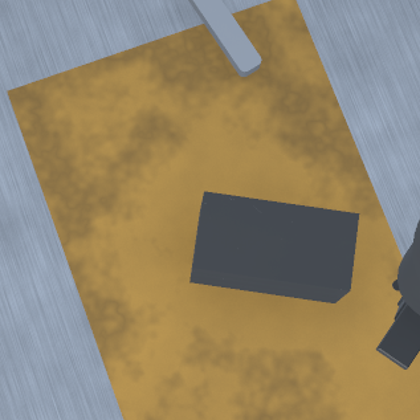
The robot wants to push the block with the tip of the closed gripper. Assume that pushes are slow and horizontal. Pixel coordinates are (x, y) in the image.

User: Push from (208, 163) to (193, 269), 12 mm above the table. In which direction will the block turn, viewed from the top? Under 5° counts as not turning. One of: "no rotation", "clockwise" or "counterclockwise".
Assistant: counterclockwise

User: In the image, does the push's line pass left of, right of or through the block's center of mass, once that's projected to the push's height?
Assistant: Left of it

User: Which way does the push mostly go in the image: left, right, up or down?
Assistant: down
